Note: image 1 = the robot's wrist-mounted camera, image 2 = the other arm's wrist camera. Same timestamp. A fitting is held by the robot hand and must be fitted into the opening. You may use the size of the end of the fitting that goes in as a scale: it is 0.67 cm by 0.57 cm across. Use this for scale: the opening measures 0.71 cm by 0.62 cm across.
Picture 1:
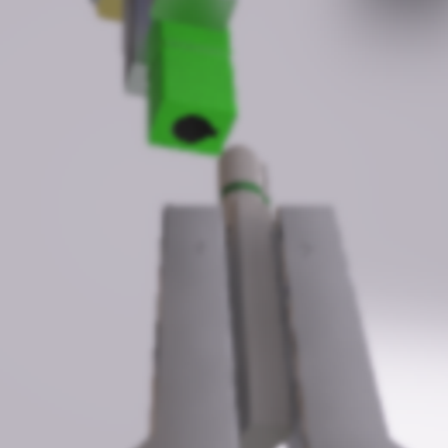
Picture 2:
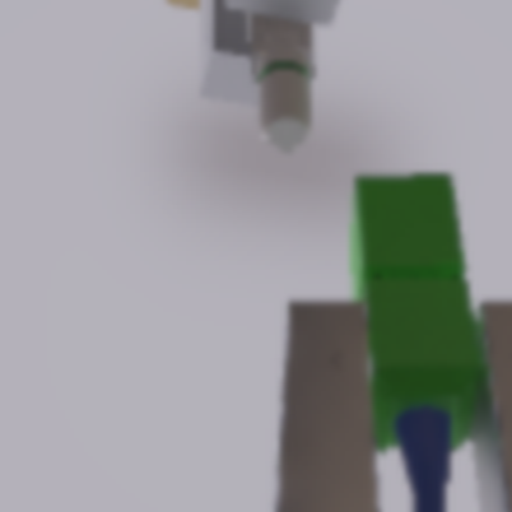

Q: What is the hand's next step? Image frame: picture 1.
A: Turn the fitting 4° anticlockwise, as seen from its rear end. Move the fitting 6.1 mm to the left and 9.2 mm away from the viewer. Then push it straight in.
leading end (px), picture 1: (237, 156)
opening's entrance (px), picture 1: (192, 129)
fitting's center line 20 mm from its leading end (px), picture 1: (246, 276)
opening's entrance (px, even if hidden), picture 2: (399, 215)
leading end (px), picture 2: (286, 133)
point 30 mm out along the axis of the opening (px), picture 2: (378, 23)
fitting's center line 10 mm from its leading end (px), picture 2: (283, 71)
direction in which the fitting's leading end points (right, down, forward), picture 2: [0.02, 0.77, -0.64]
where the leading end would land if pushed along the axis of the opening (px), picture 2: (291, 234)
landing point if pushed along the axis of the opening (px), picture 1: (230, 80)
